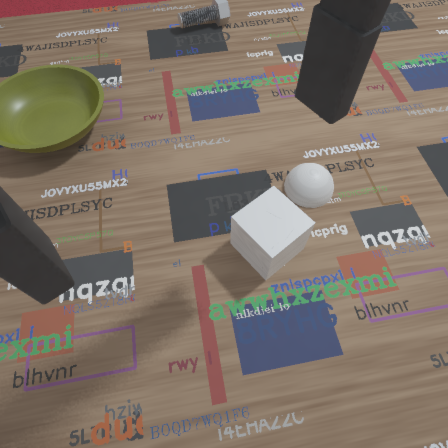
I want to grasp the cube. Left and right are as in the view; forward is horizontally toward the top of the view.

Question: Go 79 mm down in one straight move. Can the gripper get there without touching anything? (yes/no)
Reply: no
